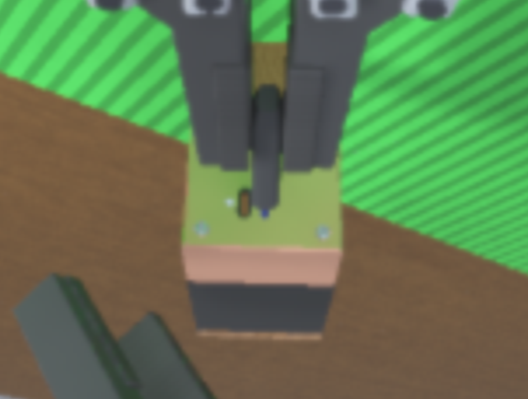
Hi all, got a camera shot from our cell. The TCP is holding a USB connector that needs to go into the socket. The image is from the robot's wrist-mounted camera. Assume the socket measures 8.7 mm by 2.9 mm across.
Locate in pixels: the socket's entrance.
(244, 202)
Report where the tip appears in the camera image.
(265, 203)
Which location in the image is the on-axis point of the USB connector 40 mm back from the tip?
(267, 115)
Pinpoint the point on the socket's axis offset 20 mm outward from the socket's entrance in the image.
(243, 168)
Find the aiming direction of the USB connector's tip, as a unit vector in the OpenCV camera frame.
[0.01, 0.47, 0.88]
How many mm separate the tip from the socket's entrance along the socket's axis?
24.7 mm
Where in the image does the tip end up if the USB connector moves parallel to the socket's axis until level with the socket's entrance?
(263, 244)
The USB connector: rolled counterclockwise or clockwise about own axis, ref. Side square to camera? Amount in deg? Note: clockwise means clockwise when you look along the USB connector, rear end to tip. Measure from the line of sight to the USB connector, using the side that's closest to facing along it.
Hard to tell from this view: somewhere between 23 deg clockwise and 9 deg counterclockwise. I'd look again from closer, or from another side.
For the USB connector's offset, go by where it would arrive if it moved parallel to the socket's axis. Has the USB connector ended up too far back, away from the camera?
No
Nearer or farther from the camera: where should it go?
farther
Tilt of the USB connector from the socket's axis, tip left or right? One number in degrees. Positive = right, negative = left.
0
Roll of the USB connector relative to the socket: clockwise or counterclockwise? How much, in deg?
Hard to tell from this view: probably between 21 deg clockwise and 11 deg counterclockwise. A closer look or another angle would help.
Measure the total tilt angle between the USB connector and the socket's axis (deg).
0 deg
